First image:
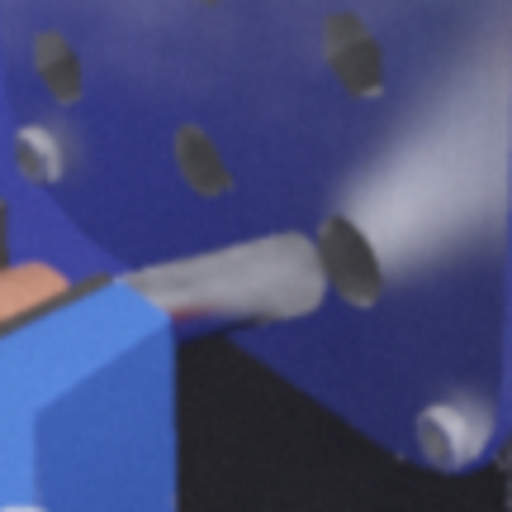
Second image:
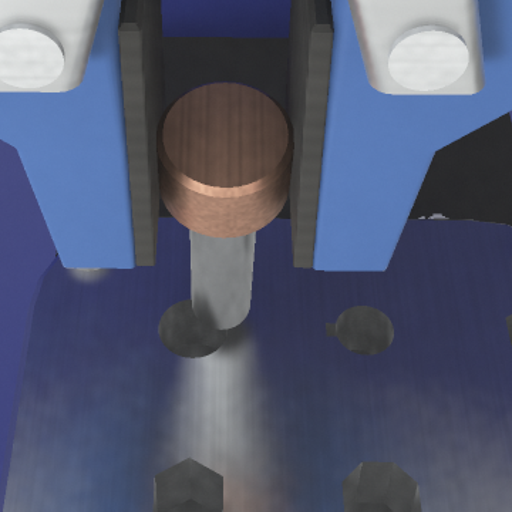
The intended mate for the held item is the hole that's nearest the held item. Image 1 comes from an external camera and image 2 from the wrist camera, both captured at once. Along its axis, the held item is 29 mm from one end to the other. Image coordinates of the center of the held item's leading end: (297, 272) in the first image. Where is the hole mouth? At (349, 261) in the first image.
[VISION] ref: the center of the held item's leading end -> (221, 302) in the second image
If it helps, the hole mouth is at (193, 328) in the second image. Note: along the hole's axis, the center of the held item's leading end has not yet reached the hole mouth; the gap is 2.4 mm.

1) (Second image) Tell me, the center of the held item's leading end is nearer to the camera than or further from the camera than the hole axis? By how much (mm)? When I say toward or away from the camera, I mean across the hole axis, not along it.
1 mm further
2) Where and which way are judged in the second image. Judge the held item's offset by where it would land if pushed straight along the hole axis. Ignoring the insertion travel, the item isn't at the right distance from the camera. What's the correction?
Bring it closer to the camera.
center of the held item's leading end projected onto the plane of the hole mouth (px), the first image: (324, 259)
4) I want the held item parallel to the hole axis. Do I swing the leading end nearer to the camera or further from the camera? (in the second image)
nearer
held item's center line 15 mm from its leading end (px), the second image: (223, 224)
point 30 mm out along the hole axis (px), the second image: (187, 100)
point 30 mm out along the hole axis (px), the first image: (1, 427)
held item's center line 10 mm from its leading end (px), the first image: (186, 302)
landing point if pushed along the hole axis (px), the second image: (221, 316)
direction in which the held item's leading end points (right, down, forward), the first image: [0.80, -0.17, 0.58]
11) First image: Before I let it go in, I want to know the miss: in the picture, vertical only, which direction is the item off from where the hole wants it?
Up
